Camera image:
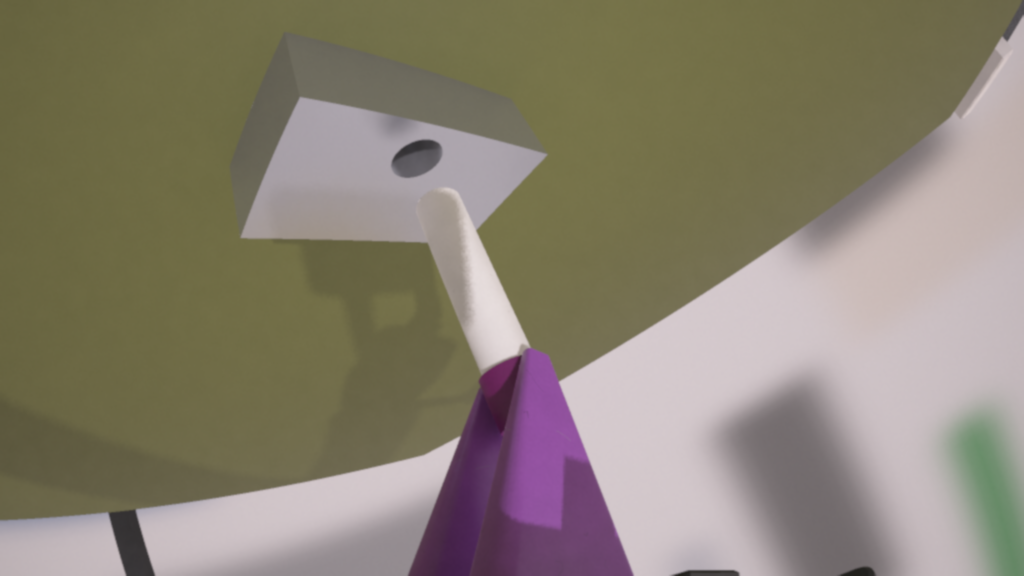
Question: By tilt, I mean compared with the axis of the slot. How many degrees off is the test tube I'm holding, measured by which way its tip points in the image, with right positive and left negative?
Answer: 2°
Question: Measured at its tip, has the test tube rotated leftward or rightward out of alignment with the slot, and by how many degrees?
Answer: Rightward, 2°
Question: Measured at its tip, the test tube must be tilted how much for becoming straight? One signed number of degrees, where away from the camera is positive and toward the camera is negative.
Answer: -5°
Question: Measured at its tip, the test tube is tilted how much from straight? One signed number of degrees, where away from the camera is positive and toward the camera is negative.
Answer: +5°
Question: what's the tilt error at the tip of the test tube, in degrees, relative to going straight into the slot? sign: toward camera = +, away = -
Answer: -5°
